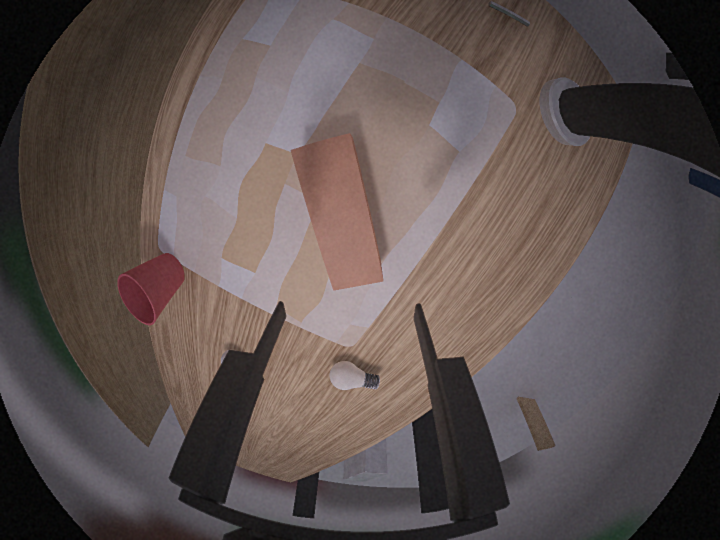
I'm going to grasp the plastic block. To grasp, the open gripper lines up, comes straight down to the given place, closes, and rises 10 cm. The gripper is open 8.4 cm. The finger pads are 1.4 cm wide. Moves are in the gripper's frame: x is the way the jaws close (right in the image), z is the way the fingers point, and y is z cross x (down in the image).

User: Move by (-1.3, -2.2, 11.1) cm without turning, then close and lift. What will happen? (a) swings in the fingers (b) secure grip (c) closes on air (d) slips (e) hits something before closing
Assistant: b

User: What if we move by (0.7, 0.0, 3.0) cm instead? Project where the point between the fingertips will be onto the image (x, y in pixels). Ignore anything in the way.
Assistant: (359, 286)

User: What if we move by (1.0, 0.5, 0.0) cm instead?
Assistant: (365, 317)

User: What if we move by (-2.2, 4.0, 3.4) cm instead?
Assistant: (326, 322)

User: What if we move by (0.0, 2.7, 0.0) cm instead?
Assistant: (349, 341)

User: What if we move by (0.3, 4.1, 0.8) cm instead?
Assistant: (355, 346)

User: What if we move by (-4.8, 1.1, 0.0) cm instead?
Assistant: (280, 321)

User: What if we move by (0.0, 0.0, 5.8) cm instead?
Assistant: (352, 269)

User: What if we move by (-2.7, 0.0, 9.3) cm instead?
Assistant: (327, 252)
